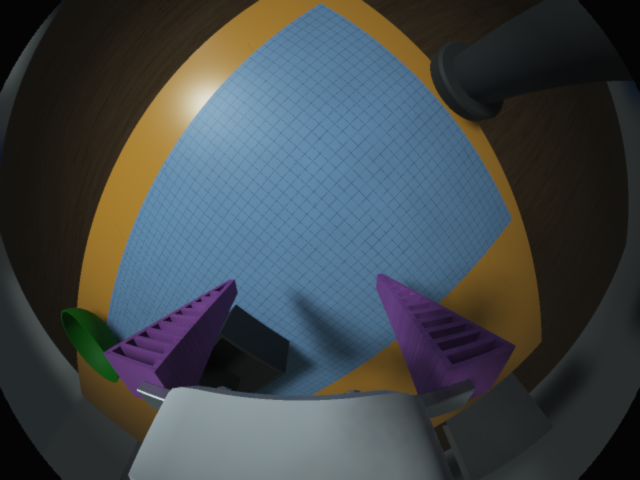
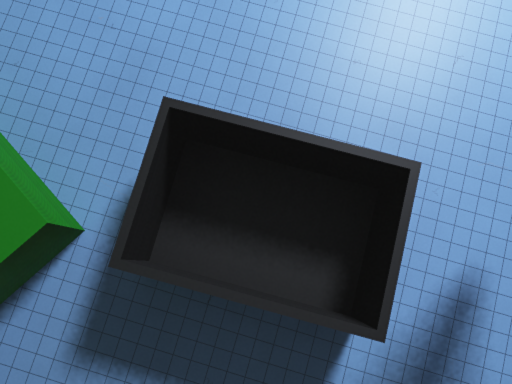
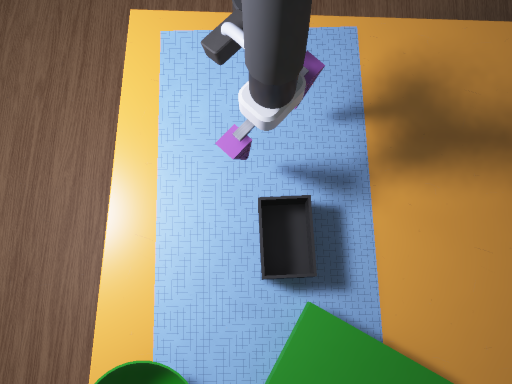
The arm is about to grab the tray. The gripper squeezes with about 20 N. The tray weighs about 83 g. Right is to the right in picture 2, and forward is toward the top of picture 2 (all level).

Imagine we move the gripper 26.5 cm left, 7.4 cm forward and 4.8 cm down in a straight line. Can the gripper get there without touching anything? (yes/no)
no
